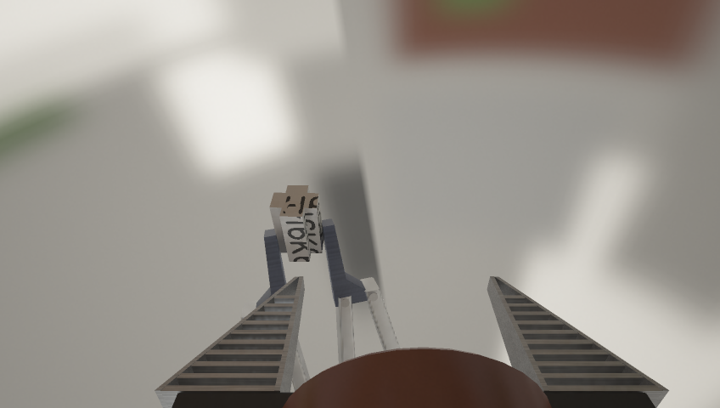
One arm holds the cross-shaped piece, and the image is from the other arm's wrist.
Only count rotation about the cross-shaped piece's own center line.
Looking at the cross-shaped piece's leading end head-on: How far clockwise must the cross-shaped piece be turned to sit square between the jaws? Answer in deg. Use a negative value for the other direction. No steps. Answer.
-15
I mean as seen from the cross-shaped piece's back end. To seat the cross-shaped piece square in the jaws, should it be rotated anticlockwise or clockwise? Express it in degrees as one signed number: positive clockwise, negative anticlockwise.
15
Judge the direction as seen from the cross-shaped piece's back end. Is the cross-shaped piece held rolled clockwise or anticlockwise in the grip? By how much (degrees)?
15 degrees anticlockwise
